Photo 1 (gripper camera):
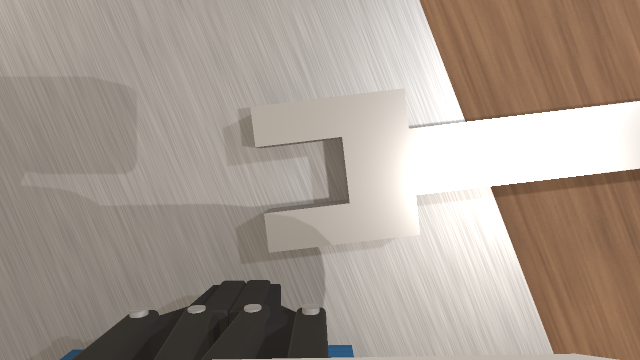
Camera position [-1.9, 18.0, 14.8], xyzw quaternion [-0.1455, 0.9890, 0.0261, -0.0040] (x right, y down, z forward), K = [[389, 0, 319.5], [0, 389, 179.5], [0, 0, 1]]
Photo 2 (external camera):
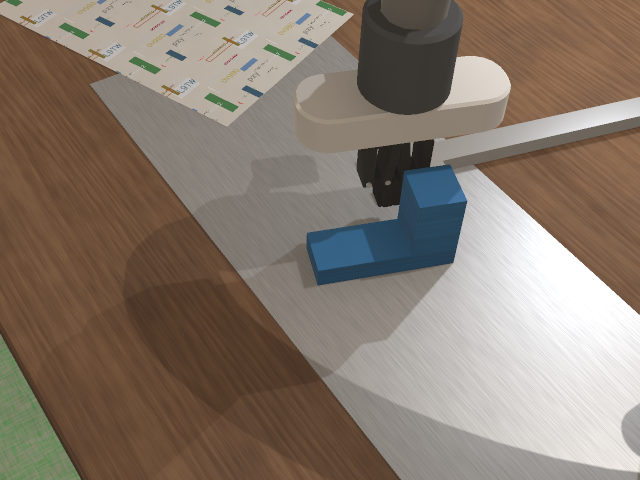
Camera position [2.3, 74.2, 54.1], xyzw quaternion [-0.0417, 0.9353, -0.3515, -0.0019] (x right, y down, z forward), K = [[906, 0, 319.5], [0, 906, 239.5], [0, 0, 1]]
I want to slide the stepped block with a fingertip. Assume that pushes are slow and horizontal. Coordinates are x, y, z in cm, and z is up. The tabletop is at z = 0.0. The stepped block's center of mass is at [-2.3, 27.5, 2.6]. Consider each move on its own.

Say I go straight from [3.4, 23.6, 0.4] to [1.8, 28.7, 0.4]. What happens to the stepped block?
It slides, and turns counterclockwise by about 30° (seen from above).

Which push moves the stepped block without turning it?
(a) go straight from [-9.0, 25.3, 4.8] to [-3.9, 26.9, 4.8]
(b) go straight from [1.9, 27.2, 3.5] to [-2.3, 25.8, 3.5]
(a)

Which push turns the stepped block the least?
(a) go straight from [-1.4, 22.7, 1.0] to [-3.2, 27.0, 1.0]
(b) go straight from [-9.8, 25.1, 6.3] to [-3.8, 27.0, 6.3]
(b)
